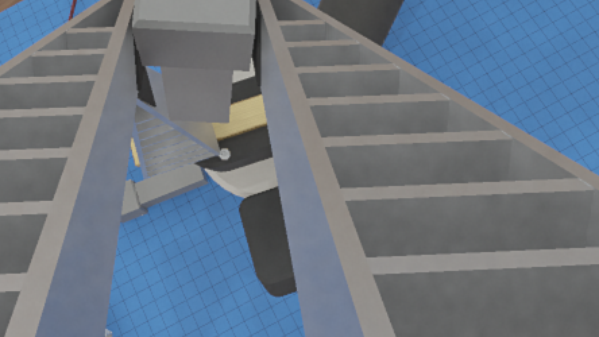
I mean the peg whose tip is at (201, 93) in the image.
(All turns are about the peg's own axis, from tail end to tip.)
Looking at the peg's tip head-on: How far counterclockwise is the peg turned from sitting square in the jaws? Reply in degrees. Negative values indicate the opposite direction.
+5
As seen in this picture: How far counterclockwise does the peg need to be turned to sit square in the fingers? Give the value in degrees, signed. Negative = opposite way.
+5
